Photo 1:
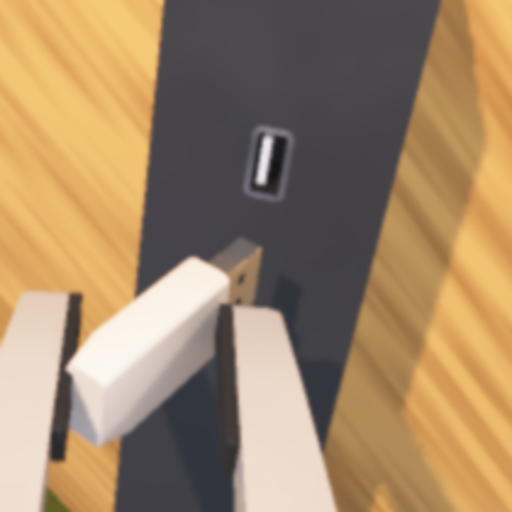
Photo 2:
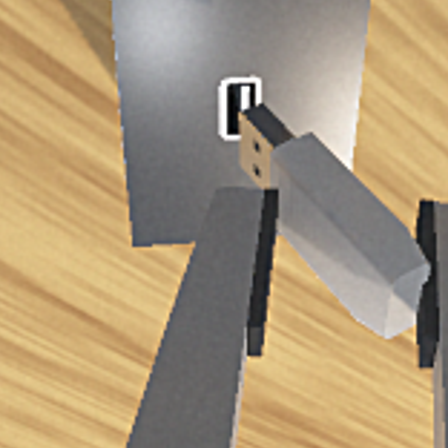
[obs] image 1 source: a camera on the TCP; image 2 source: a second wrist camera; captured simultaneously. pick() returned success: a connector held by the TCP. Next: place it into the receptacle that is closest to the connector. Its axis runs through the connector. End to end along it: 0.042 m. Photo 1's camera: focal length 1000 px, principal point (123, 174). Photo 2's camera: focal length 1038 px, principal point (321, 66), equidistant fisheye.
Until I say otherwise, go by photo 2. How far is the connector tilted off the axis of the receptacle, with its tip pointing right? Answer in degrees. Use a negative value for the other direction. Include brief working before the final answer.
Tip at (250, 133)
30 mm back along its center line: (357, 249)
If it were straight, that would be at (277, 275)
The difference has a component of 84.3 px right
At about 6.93 px/mm, that's 84.3 / 6.93 = 12.2 mm
Its back end leans asin(12.2 / 30) = 24° that way, so its tip points left
Answer: -24

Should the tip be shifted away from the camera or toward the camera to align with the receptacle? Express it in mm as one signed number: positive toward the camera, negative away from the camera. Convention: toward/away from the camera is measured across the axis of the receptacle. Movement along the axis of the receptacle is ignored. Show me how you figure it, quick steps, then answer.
Photo 2: tip at (250, 133), receptacle at (240, 108)
Photo 1: tip at (247, 269), receptacle at (268, 164)
Let g be the gap along the axis, d the offset away from photo 2's camera, and s the offset to the right in photo 2
s ≈ 0.9 mm
In photo 2 it looks 4.2 mm out along the axis: 0.67 g + 0.74 d = 4.2
In photo 1 it looks 18.2 mm out along the axis: 0.52 g - 0.83 d + 0.21 s = 18.2
Solving: g = 17.9 mm, d = -10.5 mm
Answer: -10.5

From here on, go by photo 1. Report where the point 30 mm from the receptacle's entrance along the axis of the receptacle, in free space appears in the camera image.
(239, 260)

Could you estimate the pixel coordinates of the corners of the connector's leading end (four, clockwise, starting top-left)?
(240, 236), (262, 247), (254, 301), (232, 290)

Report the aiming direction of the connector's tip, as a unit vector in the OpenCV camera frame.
[0.64, -0.41, 0.65]

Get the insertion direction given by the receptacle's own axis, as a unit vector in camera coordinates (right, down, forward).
[0.27, -0.51, 0.82]

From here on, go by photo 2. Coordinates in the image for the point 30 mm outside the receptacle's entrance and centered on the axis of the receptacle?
(263, 230)

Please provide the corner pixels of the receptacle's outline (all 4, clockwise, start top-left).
(226, 83), (255, 81), (254, 133), (226, 135)

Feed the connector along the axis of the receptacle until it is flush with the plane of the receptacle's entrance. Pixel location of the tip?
(237, 64)

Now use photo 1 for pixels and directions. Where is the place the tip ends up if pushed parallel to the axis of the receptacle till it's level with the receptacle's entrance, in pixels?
(263, 212)

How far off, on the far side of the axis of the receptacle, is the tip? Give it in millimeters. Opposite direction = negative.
+10.4

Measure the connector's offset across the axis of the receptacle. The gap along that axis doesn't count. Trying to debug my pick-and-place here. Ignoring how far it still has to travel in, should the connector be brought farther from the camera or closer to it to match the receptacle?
Closer
